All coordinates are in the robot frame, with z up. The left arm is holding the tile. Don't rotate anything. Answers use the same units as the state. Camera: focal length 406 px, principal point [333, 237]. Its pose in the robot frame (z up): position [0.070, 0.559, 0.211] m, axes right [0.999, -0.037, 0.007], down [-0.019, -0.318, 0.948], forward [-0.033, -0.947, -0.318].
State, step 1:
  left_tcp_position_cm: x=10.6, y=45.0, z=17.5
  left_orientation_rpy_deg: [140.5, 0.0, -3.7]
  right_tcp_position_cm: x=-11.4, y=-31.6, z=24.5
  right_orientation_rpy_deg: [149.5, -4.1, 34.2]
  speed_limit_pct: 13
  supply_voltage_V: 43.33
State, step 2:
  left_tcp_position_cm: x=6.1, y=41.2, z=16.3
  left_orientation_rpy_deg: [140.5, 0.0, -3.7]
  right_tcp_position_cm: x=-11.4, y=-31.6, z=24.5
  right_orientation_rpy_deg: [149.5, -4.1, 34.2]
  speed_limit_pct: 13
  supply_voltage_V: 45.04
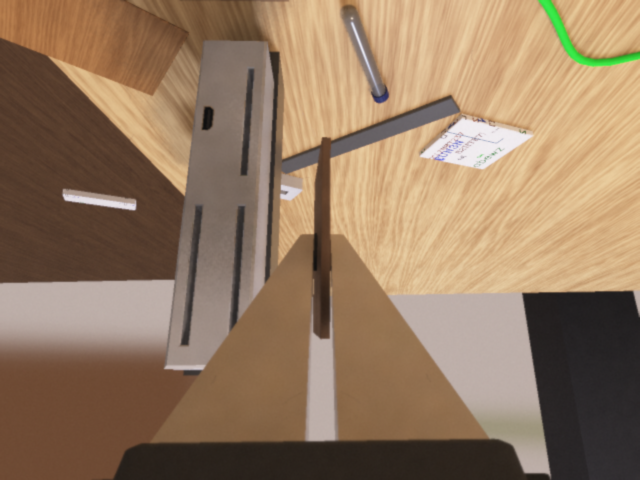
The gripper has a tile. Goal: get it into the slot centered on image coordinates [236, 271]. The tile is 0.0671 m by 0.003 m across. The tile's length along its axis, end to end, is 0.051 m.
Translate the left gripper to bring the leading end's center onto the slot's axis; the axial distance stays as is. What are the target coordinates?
x=2.3, y=41.5, z=16.7

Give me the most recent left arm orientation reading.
[140.5, 0.0, -3.7]

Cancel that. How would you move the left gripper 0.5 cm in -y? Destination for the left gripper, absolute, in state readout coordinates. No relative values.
x=6.1, y=40.7, z=16.3
